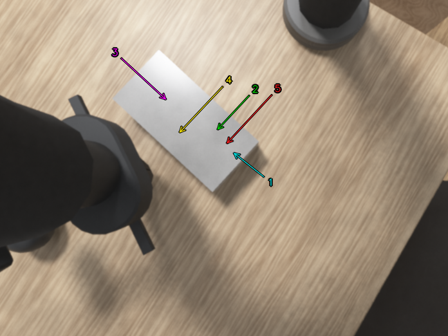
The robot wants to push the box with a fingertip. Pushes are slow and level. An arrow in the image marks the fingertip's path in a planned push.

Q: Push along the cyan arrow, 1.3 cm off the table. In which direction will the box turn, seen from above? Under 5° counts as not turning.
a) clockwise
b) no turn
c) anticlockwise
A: b
